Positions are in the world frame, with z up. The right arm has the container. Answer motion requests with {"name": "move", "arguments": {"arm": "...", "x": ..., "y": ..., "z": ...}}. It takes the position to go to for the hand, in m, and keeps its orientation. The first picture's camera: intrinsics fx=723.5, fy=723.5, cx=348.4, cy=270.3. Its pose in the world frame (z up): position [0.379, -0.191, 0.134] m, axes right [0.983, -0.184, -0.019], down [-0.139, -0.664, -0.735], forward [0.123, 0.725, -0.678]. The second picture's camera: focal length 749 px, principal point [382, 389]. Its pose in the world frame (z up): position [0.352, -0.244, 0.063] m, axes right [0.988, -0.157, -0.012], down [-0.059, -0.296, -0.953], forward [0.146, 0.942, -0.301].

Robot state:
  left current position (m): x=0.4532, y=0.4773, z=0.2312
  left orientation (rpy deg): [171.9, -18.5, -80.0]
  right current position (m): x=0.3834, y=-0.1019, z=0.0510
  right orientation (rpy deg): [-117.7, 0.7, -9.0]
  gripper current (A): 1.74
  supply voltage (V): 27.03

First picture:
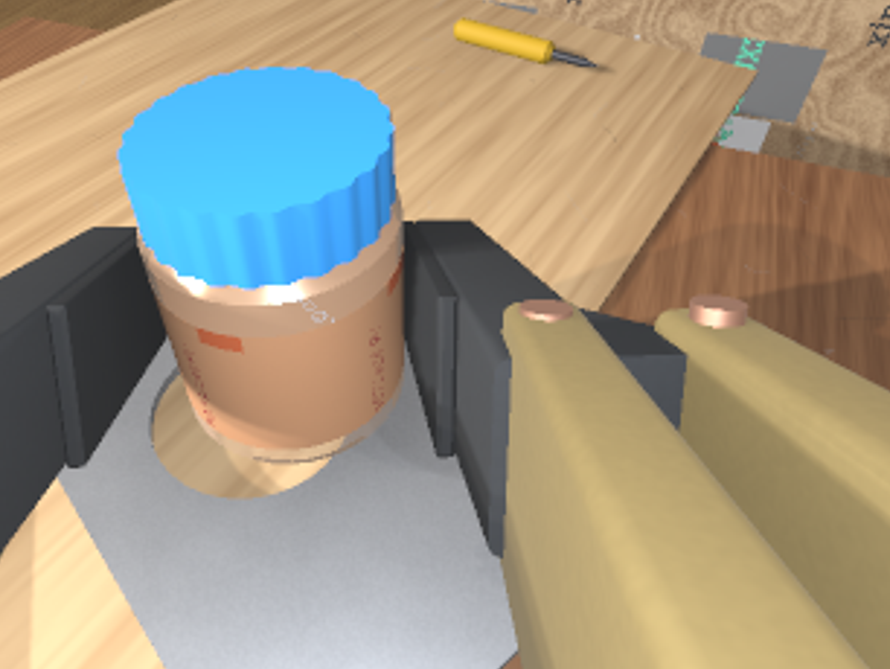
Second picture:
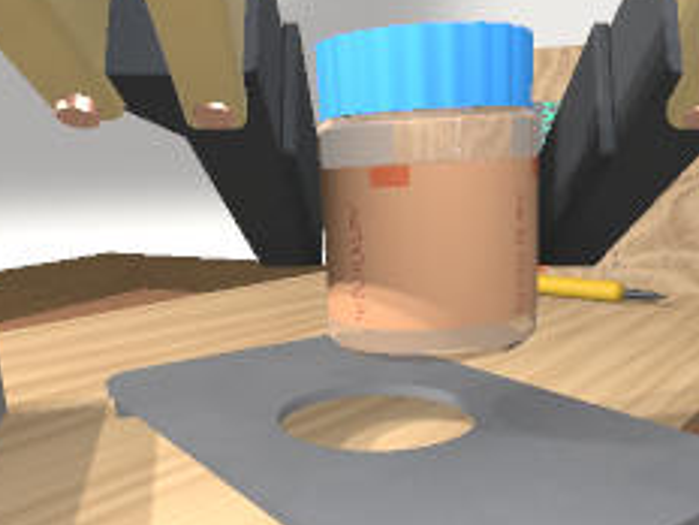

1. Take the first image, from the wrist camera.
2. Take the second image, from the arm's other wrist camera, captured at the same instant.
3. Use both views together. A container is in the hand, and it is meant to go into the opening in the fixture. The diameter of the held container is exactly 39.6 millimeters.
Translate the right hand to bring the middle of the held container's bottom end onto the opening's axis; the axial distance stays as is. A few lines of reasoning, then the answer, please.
Now at x=0.3834, y=-0.1019, z=0.0510
Move by x=-0.0099, y=0.0082, z=0.0000
x: 0.3834 - 0.0099 = 0.3735
y: -0.1019 + 0.0082 = -0.0937
z: 0.0510 + 0.0000 = 0.0510
Answer: {"name": "move", "arguments": {"arm": "right", "x": 0.3735, "y": -0.0937, "z": 0.0510}}

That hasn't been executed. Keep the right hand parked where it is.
{"name": "move", "arguments": {"arm": "right", "x": 0.3834, "y": -0.1019, "z": 0.0510}}
